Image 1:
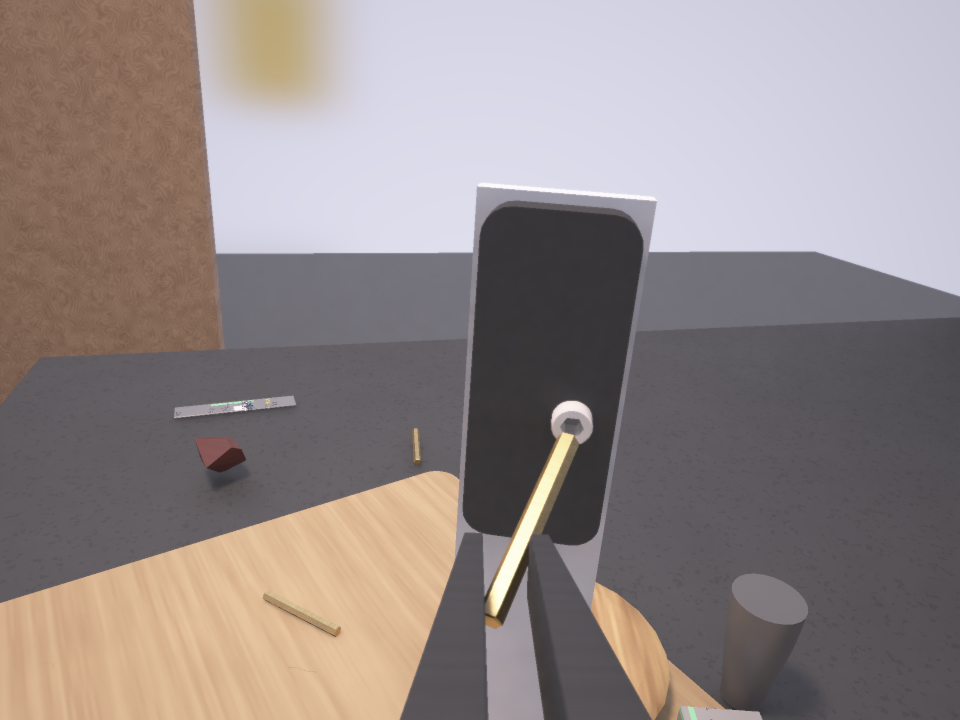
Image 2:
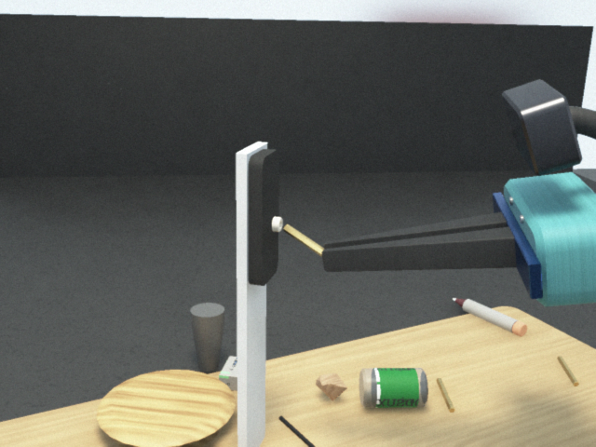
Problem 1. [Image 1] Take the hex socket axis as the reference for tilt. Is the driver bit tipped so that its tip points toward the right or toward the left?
Its tip points toward the right.
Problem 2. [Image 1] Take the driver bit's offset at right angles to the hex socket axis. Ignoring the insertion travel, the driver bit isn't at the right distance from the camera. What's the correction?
Bring it closer to the camera.
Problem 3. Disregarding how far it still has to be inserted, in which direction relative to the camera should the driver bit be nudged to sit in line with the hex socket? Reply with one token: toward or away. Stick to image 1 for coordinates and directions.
toward
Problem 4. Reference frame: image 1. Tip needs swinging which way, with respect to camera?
Away from the camera.
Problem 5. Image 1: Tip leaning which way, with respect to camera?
Toward the camera.
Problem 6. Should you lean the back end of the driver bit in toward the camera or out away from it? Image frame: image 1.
toward
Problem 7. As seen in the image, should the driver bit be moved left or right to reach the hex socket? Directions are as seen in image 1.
Right
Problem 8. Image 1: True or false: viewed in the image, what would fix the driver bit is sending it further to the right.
True
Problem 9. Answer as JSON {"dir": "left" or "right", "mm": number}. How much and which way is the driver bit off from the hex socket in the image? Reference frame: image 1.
{"dir": "left", "mm": 0.7}
